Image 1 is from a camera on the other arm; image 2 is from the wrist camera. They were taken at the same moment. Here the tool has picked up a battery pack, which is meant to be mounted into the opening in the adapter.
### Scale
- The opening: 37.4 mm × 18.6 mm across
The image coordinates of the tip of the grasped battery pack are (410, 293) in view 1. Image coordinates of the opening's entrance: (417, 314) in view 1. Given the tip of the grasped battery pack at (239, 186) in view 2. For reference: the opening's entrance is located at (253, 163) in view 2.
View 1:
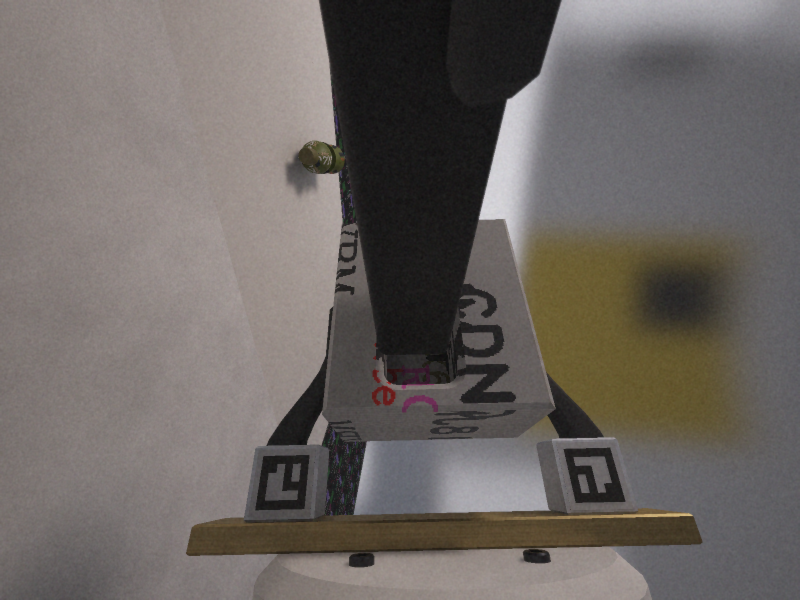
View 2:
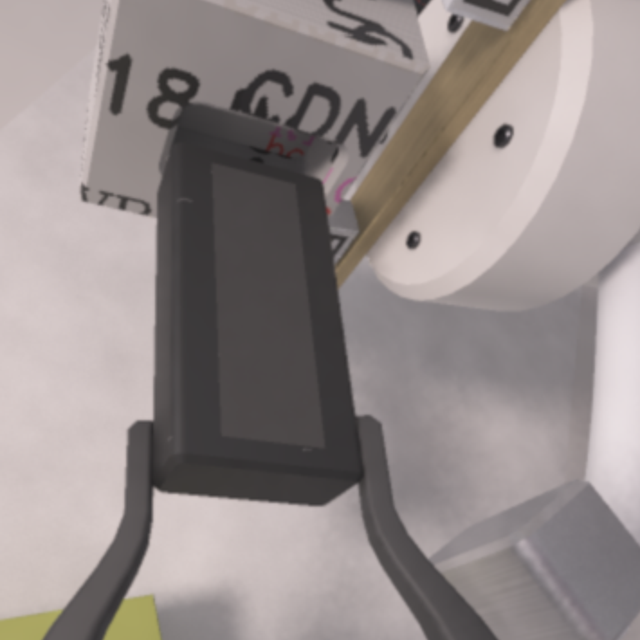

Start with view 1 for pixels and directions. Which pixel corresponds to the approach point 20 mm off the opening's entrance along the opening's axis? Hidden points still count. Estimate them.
(420, 268)
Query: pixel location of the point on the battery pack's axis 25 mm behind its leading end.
(412, 222)
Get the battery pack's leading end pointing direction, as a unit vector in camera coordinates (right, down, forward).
[0.02, 0.54, 0.84]
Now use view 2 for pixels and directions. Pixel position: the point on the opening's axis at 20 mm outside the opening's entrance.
(257, 230)
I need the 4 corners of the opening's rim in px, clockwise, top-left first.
(185, 105), (346, 151), (308, 211), (163, 176)
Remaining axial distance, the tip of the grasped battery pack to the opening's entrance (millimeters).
6 mm
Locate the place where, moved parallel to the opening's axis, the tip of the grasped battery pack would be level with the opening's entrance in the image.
(238, 167)
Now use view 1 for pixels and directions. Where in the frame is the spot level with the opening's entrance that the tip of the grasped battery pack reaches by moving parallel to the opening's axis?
(410, 305)
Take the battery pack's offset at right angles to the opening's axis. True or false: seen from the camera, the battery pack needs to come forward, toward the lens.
True
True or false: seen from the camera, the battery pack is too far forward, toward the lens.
False
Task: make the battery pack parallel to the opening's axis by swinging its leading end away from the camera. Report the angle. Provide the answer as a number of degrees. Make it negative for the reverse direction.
0
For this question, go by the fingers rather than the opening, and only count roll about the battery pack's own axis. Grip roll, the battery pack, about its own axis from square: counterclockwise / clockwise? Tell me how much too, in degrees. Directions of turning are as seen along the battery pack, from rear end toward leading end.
19 degrees clockwise
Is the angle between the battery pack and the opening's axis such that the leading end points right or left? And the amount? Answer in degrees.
0 degrees
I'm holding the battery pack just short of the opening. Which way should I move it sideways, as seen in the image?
Right.
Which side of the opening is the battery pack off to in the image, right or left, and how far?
Left, 2 mm
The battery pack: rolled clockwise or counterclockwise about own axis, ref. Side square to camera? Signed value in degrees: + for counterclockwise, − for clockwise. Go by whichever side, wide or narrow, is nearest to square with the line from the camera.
3
